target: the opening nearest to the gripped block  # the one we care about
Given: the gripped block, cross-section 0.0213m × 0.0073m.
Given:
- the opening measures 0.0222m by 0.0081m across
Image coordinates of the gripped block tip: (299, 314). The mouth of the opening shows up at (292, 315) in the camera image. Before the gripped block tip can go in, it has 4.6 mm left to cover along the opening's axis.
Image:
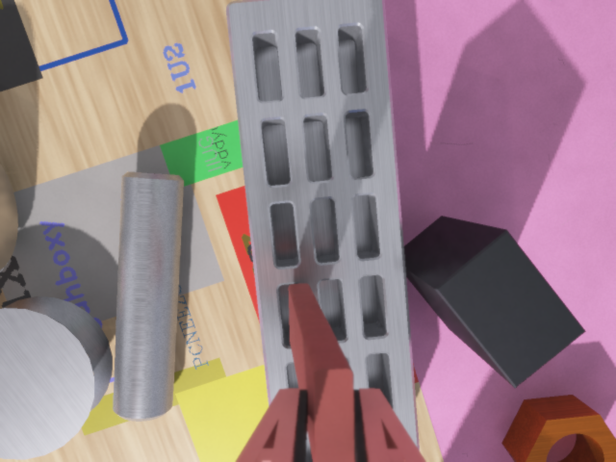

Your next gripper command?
Tilt the gripped block's back end 2.7° left, pivoting on its tip. Turn it 4.1° counterclockwise, as seen from its back end. Move the gripped block 2 mm left and 2 mm down in the image. Then push it straight in.
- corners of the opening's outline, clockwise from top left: (277, 285), (300, 283), (307, 344), (284, 347)
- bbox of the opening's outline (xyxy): [277, 283, 307, 347]
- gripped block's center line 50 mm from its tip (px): (315, 364)
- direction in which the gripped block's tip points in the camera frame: [-0.09, -0.08, 0.99]
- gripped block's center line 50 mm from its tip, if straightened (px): (306, 367)
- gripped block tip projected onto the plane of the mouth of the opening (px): (299, 311)
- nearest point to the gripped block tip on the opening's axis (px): (292, 319)
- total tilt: 2.8°
